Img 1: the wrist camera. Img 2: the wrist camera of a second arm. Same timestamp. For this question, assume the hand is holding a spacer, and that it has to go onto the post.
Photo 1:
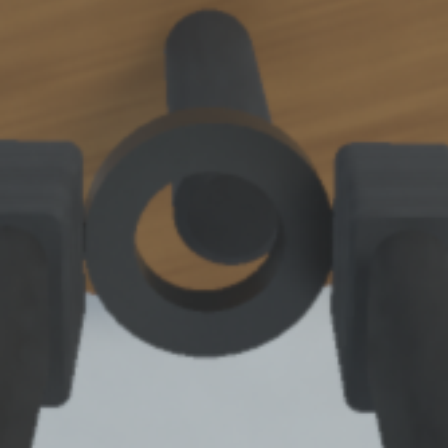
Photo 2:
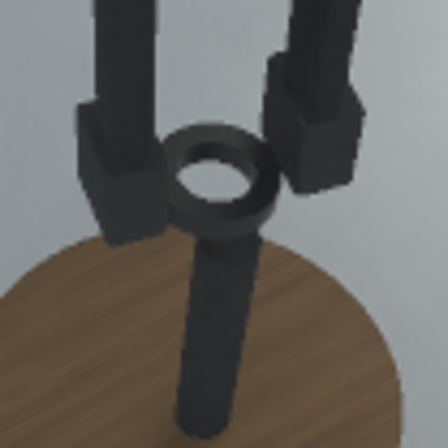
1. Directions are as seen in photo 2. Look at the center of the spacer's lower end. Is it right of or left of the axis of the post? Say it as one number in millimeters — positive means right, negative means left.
-3.8

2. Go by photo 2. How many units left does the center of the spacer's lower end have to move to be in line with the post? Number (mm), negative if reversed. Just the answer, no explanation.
-3.8

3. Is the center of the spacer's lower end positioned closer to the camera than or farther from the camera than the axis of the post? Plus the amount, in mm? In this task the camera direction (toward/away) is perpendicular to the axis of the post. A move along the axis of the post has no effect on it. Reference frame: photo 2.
Farther, 1.2 mm
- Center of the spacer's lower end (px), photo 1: (205, 222)
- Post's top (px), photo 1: (233, 215)
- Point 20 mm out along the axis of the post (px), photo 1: (246, 305)
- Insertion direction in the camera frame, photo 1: [0.01, -0.28, 0.96]
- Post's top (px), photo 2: (229, 233)
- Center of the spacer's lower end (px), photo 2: (212, 190)
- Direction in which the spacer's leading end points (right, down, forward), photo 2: [-0.03, 0.53, 0.84]
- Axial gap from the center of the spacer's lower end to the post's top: 8.7 mm
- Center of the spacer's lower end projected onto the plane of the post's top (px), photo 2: (207, 225)
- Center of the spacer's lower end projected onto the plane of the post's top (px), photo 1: (202, 188)

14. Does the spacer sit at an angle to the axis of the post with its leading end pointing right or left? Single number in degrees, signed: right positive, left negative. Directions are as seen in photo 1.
-3

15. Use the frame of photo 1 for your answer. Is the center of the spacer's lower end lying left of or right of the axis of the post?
Left

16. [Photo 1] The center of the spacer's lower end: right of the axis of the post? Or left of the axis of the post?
Left

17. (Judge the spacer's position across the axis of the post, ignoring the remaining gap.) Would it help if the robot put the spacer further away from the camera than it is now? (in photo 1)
Yes
